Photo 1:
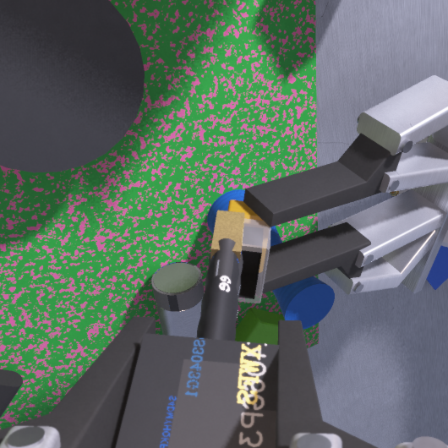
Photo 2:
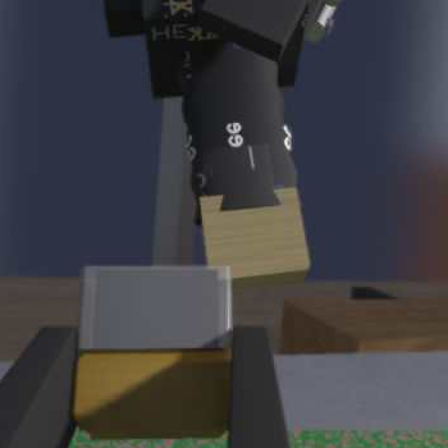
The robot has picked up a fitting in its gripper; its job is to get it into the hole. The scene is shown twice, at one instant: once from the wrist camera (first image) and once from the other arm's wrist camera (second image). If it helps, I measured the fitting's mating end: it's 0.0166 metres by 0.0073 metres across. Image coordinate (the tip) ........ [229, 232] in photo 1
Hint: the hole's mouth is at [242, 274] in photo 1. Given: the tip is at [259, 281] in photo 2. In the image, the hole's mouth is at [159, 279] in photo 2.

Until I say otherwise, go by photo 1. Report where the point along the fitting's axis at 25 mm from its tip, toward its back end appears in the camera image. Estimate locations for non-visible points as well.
[220, 303]
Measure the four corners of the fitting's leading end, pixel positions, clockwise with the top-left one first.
[218, 210], [244, 212], [240, 253], [216, 250]
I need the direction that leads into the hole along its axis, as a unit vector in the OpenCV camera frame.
[0.02, -0.60, 0.80]
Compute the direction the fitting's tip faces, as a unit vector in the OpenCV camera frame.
[0.03, -0.69, 0.72]
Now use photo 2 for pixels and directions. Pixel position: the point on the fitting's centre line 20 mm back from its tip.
[243, 174]
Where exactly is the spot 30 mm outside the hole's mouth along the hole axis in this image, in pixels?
[165, 116]
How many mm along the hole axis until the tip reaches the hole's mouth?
1.1 mm
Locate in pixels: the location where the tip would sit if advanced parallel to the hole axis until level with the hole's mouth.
[259, 288]
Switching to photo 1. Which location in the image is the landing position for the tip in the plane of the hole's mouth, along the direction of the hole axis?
[230, 230]
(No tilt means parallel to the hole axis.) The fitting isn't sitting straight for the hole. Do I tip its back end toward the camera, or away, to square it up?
Toward
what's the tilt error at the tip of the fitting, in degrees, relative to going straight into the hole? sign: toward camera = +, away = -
+7.1°
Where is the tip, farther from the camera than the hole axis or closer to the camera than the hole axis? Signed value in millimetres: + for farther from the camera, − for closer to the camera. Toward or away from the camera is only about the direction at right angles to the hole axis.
-16.1
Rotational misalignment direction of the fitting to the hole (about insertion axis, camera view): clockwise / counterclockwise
counterclockwise
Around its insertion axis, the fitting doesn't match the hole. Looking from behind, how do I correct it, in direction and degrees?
Clockwise by 1.7°
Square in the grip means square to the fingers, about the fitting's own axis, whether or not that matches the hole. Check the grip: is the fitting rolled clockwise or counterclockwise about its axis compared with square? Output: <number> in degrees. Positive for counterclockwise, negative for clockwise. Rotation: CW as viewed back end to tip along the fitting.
-5.7
